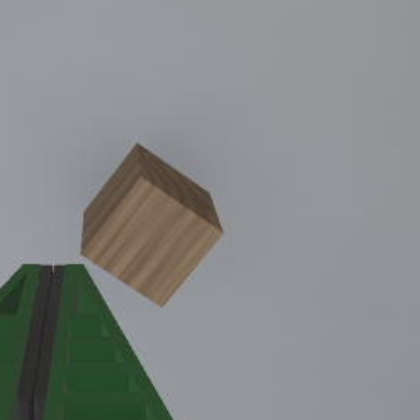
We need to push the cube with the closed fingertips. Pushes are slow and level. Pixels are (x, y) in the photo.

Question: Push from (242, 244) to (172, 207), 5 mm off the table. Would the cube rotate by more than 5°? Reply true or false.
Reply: true
